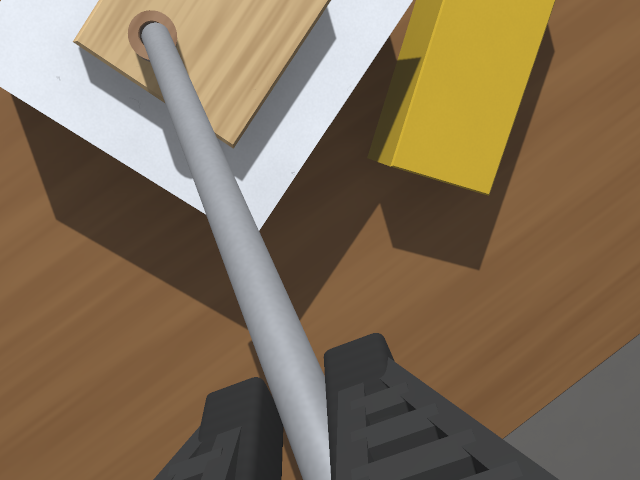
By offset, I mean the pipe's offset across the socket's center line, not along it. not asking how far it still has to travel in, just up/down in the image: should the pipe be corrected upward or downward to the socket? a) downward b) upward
b
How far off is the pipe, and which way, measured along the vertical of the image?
1.3 mm toward the bottom
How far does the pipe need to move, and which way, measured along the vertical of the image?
1.3 mm toward the top
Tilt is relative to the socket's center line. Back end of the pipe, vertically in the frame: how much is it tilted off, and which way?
25.0°, down
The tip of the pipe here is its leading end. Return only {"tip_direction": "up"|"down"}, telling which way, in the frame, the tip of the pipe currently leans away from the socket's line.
{"tip_direction": "up"}
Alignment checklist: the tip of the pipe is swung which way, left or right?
left
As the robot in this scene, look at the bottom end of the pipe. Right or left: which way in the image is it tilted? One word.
left
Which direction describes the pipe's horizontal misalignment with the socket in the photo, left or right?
Right
